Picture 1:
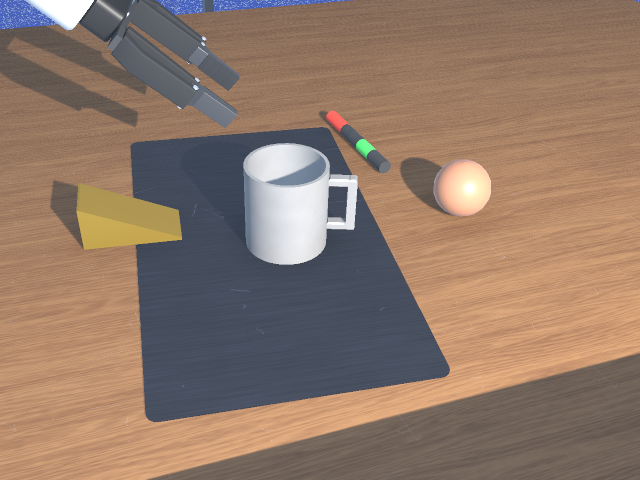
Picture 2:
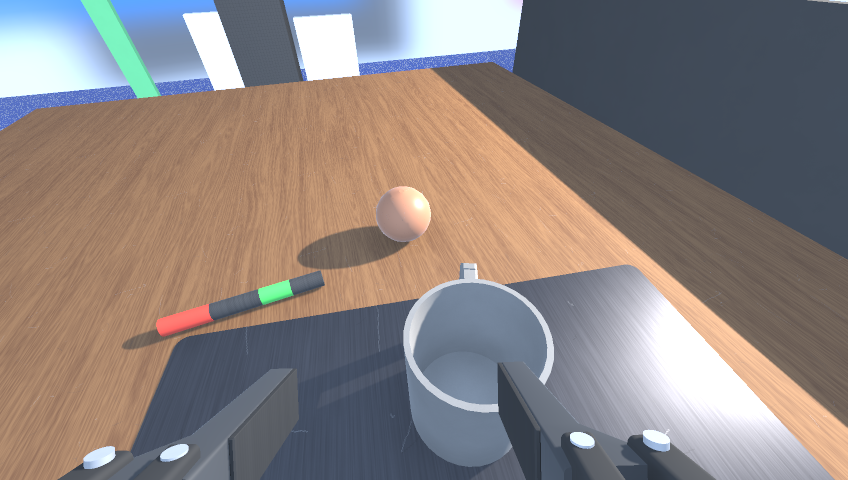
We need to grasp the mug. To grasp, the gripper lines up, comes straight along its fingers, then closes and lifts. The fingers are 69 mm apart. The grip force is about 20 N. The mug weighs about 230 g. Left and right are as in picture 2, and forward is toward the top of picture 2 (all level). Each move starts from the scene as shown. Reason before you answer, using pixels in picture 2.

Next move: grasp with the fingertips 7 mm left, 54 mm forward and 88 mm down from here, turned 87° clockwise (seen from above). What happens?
Open fingertips: (401, 321) and (404, 423)
Their height above the table: 49 mm
Way in: clear.
The fingers overlap it by 4 mm from their tips.
They only catch its edge, so the first finger pushes it aside.
Answer: A finger catches its edge, and pushes it aside.

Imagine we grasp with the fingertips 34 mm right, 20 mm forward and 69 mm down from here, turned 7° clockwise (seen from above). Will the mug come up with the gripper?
Open fingertips: (408, 403) and (539, 415)
Their height above the table: 68 mm
Way in: clear.
The fingers overlap it by 19 mm from their tips.
They meet a corner or a slope.
That's too steep for friction to hold.
Answer: No.

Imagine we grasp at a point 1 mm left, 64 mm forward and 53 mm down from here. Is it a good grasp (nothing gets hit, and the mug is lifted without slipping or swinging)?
Open fingertips: (350, 324) and (465, 320)
Their height above the table: 84 mm
Way in: clear.
The fingers overlap it by 19 mm from their tips.
Width at the pads: 7 mm
Once gripped, the pads press on it about 10° from head-on.
Weight: about 230 g
Center of mass: (469, 368)
The pads can hold that.
Answer: Yes.

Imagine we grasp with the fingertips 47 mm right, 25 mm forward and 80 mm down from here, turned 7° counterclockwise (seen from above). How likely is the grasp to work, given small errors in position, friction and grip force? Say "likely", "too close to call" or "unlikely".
Open fingertips: (433, 417) and (551, 397)
Their height above the table: 58 mm
Way in: a finger hits the mug at (433, 409).
Answer: unlikely

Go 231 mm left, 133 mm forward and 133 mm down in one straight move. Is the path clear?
Path of the gripper's tip: (398, 390) to (168, 310)
Height above the table: 138 mm to 5 mm
After 278 mm, a finger hits the marker at (213, 312).
Answer: No.

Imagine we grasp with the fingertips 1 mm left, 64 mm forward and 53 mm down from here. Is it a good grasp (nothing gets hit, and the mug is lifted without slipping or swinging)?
Open fingertips: (351, 323) and (466, 319)
Their height above the table: 84 mm
Way in: clear.
The fingers overlap it by 19 mm from their tips.
Width at the pads: 7 mm
Once gripped, the pads press on it about 10° from head-on.
Weight: about 230 g
Center of mass: (469, 368)
The pads can hold that.
Answer: Yes.

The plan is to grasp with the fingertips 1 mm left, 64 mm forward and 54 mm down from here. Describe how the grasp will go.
Open fingertips: (352, 324) and (466, 321)
Their height above the table: 84 mm
Way in: clear.
The fingers overlap it by 19 mm from their tips.
Width at the pads: 7 mm
Once gripped, the pads press on it about 10° from head-on.
Weight: about 230 g
Center of mass: (469, 368)
The pads can hold that.
Answer: It's held firmly, and lifts cleanly.
